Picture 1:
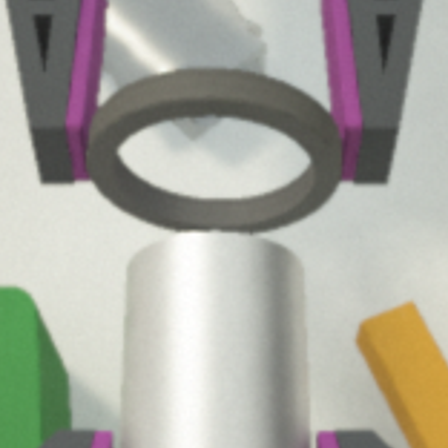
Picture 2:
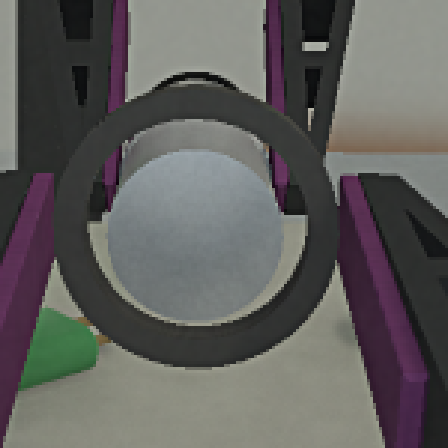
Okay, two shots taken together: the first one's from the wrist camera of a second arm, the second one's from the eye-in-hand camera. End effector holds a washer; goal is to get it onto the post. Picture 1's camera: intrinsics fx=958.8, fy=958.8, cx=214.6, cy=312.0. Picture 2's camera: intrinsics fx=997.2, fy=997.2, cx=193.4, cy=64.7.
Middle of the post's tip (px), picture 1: (215, 274)
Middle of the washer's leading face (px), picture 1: (213, 176)
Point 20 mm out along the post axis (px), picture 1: (215, 149)
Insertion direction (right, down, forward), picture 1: [0.00, 0.91, -0.40]
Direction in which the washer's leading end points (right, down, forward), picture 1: [-0.04, 0.91, -0.41]
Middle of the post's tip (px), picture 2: (194, 236)
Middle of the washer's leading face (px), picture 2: (196, 220)
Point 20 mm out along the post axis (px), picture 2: (194, 288)
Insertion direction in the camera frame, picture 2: [0.00, -0.13, 0.99]
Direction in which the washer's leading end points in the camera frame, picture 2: [0.05, -0.13, 0.99]
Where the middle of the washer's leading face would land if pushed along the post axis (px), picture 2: (196, 195)
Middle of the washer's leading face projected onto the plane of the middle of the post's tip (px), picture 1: (213, 255)
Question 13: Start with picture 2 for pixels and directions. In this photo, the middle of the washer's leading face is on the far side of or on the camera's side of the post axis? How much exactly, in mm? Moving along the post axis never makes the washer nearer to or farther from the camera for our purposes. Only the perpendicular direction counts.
Camera's side, 5.7 mm
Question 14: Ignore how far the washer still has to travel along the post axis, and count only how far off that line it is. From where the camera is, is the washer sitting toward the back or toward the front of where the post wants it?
front
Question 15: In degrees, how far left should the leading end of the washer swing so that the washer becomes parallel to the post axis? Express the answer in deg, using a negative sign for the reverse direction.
2.4
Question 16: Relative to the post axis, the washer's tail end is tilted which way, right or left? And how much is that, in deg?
Left, 2.4°
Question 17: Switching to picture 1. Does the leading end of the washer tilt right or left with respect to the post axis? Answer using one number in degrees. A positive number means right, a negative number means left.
-2.4
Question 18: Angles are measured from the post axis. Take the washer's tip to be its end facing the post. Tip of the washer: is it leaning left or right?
Left.
